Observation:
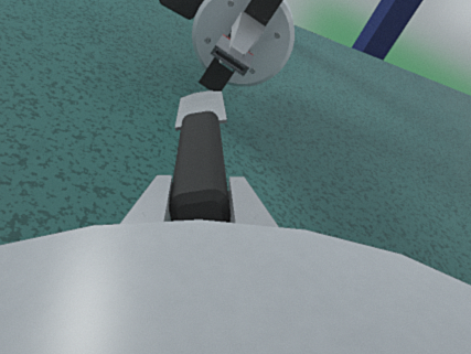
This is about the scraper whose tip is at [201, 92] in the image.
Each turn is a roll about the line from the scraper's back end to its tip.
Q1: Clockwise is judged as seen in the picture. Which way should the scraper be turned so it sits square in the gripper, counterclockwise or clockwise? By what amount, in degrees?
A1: clockwise, 11°
